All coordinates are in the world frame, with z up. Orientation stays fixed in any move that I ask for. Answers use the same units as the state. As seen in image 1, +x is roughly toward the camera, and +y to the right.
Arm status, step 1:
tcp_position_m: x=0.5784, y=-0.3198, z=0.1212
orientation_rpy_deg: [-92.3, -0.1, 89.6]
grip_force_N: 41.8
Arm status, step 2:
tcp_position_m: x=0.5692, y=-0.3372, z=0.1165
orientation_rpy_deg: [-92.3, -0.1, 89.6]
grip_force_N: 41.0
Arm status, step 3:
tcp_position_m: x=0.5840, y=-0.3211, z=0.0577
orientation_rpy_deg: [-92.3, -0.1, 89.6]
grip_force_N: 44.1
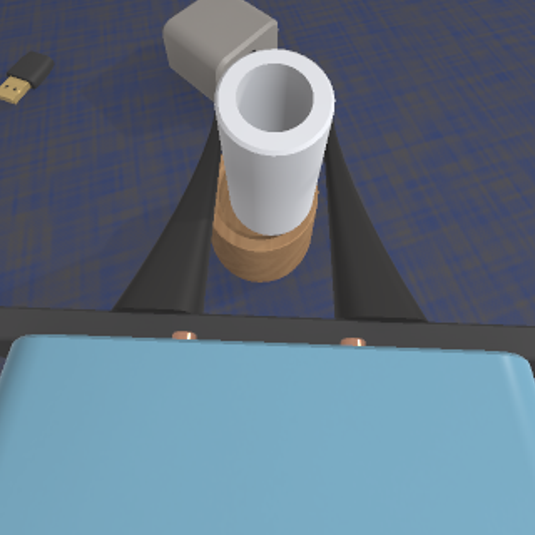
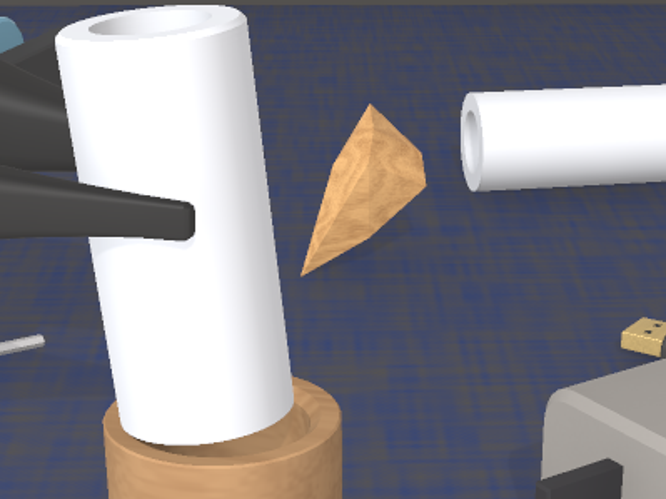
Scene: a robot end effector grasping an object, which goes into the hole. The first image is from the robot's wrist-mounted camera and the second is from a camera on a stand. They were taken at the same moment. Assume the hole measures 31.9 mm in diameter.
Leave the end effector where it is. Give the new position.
x=0.5840, y=-0.3211, z=0.0577
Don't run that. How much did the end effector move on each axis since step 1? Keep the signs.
x=0.0056, y=-0.0013, z=-0.0635
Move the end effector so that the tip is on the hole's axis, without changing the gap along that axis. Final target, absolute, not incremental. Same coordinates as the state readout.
x=0.5827, y=-0.3251, z=0.0577
